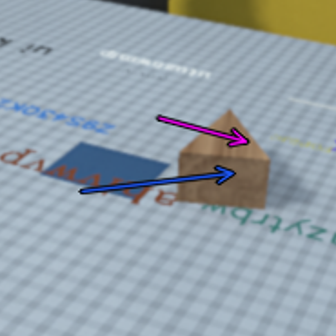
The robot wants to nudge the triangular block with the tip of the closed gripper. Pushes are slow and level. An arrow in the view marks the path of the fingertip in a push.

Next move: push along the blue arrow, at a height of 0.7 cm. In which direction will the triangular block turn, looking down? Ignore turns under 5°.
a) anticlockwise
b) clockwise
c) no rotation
a
